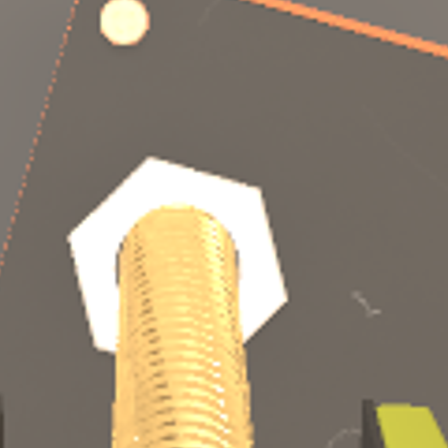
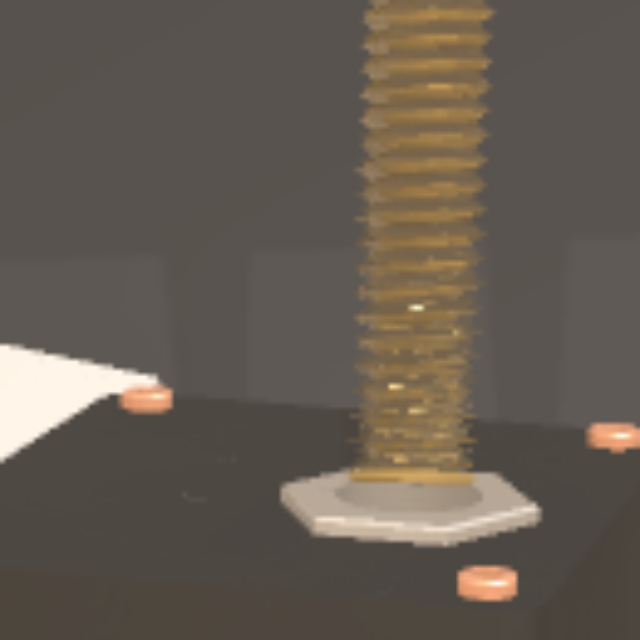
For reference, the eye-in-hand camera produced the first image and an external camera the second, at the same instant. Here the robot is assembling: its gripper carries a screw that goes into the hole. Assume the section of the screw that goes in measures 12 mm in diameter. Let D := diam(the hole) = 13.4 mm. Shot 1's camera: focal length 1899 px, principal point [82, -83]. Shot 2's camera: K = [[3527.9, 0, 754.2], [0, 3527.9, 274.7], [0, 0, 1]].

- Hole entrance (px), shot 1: [177, 269]
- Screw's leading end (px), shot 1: [177, 253]
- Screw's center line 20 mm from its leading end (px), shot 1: [179, 338]
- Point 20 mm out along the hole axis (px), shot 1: [183, 303]
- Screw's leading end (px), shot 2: [411, 483]
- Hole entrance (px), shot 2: [409, 494]
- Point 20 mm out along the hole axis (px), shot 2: [416, 278]
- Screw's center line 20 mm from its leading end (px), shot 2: [419, 262]
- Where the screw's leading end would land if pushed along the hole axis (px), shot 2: [411, 499]
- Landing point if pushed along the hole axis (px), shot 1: [177, 251]
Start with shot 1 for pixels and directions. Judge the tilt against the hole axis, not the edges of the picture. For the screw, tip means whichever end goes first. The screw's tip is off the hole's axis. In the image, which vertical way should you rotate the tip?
Down
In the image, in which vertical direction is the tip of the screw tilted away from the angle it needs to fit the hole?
Up
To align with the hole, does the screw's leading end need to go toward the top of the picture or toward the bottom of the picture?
Down
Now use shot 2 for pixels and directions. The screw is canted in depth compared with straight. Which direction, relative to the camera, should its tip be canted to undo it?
Away from the camera
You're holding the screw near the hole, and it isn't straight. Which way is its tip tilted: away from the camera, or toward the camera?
toward
